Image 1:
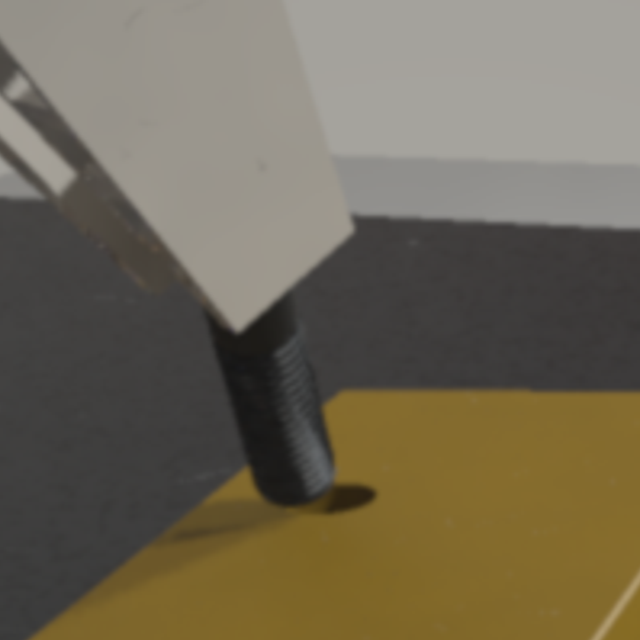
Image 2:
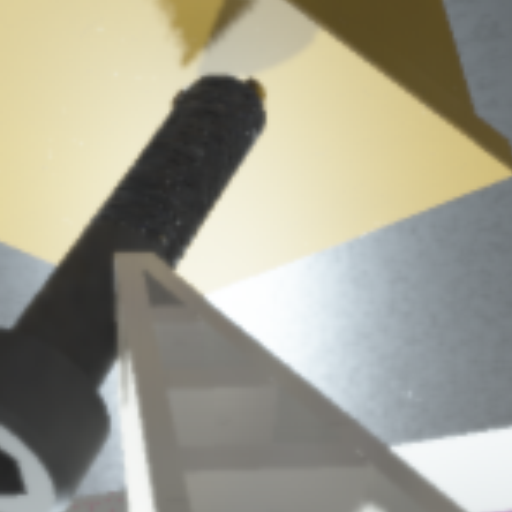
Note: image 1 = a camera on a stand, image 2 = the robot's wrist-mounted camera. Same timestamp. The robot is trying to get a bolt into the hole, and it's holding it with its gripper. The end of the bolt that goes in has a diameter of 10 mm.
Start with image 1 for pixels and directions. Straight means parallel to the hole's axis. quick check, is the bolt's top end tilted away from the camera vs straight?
no
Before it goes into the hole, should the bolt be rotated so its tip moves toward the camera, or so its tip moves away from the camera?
It should be rotated so its tip moves toward the camera.
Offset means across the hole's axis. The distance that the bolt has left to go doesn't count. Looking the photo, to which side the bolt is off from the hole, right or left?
Left
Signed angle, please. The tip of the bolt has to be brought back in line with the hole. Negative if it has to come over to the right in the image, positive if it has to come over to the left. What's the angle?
4°
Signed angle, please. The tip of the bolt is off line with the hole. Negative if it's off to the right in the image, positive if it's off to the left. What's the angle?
-4°
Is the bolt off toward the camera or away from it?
toward
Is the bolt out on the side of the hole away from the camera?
No
